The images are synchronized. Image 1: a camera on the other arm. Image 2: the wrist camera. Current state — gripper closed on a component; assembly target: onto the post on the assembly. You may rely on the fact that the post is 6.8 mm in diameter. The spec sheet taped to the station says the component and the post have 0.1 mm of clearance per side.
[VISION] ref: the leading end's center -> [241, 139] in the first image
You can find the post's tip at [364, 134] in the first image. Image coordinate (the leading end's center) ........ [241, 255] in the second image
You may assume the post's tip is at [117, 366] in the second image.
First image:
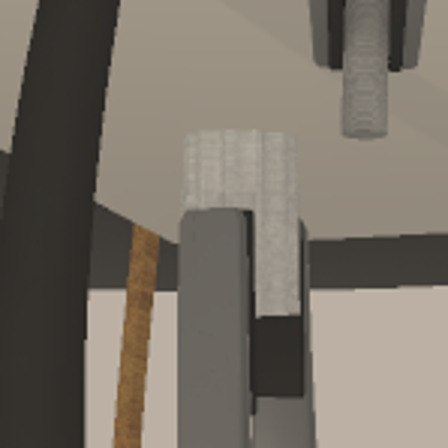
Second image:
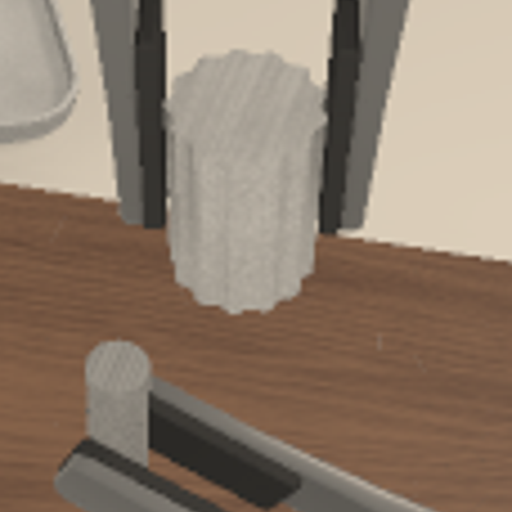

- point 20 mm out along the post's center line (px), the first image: [361, 271]
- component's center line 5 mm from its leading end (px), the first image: [240, 175]
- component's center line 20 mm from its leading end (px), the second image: [245, 132]
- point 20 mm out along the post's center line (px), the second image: [117, 246]
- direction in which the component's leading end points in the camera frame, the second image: [-0.04, 0.63, 0.77]
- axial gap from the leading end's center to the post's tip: 2.8 mm
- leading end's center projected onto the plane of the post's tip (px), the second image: [240, 271]
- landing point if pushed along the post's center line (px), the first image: [242, 118]
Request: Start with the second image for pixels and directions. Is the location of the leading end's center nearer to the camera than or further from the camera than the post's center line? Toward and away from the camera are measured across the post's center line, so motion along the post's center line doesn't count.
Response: further
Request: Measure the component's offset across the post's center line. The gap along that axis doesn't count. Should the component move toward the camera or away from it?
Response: toward
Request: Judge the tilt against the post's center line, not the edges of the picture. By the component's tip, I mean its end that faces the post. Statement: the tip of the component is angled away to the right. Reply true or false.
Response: true
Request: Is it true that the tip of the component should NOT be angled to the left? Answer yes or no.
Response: no
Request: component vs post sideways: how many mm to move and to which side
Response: 12.6 mm, left
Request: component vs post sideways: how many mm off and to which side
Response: 12.6 mm, right
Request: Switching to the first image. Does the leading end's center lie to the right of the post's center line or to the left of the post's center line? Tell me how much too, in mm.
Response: left, 17.4 mm
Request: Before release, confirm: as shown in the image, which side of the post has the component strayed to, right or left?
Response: Left
